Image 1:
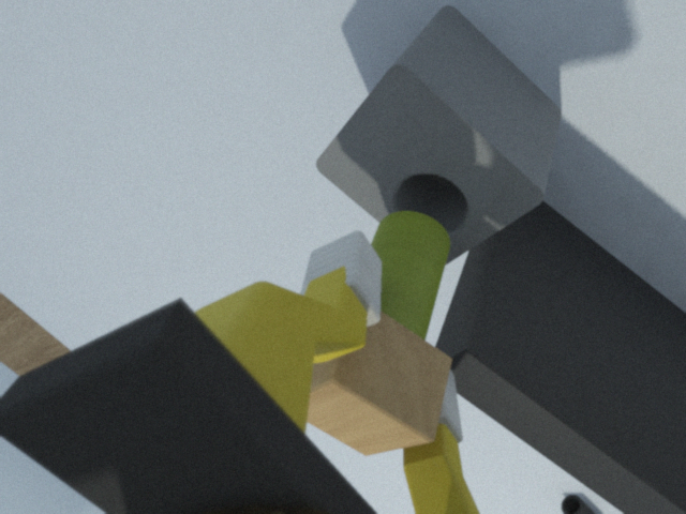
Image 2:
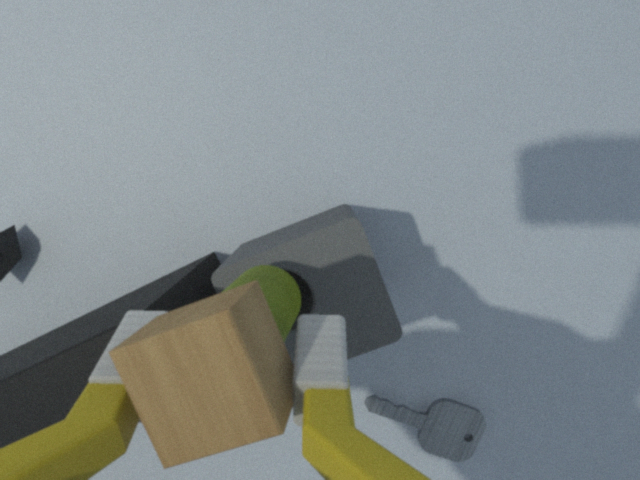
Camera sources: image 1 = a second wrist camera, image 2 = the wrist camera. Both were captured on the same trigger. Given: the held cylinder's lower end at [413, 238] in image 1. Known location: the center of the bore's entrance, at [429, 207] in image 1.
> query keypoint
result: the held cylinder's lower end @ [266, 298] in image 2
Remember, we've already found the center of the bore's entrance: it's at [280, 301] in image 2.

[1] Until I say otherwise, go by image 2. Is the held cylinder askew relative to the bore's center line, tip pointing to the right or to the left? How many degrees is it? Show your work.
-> Tip at [266, 298]
50 mm back along its center line: [203, 381]
If it were straight, that would be at [233, 379]
The difference has a component of 27.9 px to the left
At about 5.41 px/mm, that's 27.9 / 5.41 = 5.2 mm
Its rear end leans asin(5.2 / 50) = 6° that way, so its tip points to the right
So: Right, 6°
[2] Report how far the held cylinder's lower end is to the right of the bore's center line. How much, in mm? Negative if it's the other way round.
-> -4.2
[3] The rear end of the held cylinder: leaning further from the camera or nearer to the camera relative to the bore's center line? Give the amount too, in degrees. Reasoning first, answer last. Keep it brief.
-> If it were straight, the held cylinder would be seen about 19° from end-on
It's seen about 22° from end-on
Its rear end leans 22 - 19 = 3° further from the camera, so its tip points nearer to the camera
So: Further, 3°
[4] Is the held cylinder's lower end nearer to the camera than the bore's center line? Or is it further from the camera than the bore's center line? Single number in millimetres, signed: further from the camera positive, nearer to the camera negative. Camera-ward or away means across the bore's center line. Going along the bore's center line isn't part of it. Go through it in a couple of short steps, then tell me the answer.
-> Image 2: tip at [266, 298], bore at [280, 301]
Image 1: tip at [413, 238], bore at [429, 207]
Let g be the gap along the axis, d the offset away from image 2's camera, and s the offset to the right in image 2
s ≈ -4.2 mm
In image 2 it looks 0.2 mm out along the axis: 0.32 g + 0.95 d + 0.04 s = 0.2
In image 1 it looks 9.8 mm out along the axis: 0.63 g - 0.37 d - 0.69 s = 9.8
Solving: g = 9.3 mm, d = -2.8 mm
So: -2.8
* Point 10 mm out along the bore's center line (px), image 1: [419, 228]
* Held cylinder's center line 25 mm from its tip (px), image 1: [388, 310]
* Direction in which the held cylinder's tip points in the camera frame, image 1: [0.32, -0.72, 0.61]
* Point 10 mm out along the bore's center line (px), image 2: [277, 312]
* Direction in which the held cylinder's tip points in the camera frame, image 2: [0.12, -0.18, 0.98]
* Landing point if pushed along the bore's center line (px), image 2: [270, 289]
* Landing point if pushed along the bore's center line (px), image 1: [422, 218]
